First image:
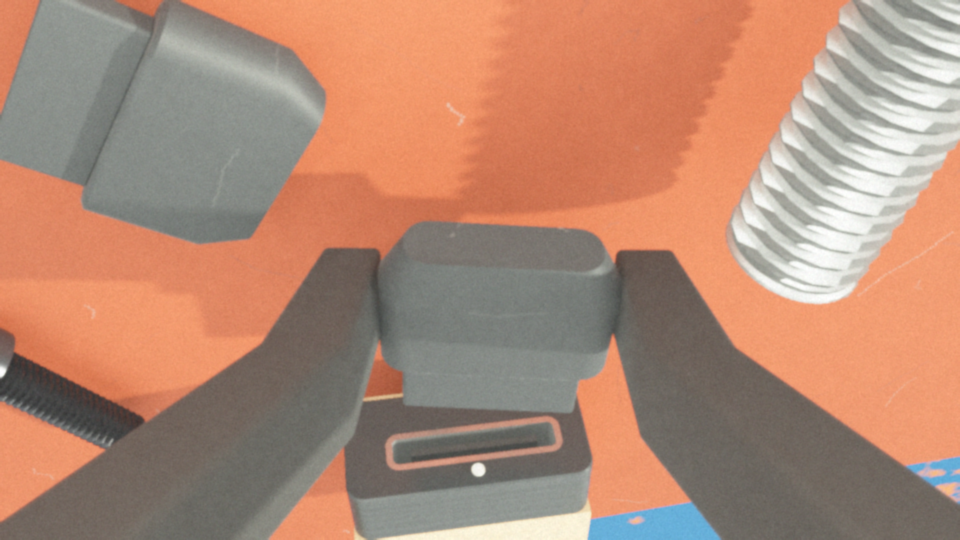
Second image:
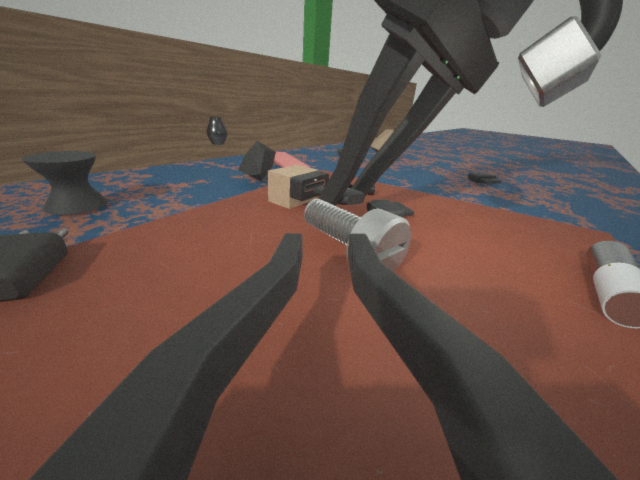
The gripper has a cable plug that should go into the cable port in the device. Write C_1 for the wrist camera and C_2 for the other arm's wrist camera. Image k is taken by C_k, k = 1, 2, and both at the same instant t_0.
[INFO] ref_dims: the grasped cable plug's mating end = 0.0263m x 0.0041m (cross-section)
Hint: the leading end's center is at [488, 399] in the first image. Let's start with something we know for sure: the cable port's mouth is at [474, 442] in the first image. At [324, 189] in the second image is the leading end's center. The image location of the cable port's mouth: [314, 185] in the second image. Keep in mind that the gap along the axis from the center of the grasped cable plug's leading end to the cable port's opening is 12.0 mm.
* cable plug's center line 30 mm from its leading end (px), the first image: [502, 266]
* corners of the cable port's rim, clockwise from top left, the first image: [391, 440], [551, 421], [557, 445], [393, 465]
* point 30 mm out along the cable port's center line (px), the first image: [471, 326]
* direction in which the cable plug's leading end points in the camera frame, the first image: [-0.05, 0.68, 0.73]
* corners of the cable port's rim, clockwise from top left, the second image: [305, 185], [324, 180], [323, 185], [305, 191]
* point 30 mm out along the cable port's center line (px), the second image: [342, 193]
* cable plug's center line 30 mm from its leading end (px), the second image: [352, 198]
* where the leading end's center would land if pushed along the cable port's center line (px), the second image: [313, 186]
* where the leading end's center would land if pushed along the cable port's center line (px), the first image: [488, 441]
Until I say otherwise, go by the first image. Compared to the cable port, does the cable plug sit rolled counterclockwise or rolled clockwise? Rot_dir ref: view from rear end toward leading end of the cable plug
clockwise
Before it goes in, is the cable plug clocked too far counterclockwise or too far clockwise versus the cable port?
clockwise
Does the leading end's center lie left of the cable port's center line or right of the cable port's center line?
right
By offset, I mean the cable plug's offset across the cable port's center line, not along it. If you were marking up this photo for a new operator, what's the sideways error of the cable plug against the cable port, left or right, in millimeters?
Right, 2.4 mm
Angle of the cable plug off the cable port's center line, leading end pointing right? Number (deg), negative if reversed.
-4
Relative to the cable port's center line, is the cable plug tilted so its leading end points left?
yes
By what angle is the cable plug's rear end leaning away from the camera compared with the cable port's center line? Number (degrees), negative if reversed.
0
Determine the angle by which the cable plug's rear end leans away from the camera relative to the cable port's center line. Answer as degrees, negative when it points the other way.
0
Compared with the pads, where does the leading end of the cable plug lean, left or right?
left
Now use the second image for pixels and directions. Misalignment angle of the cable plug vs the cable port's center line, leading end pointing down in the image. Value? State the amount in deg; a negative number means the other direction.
-1
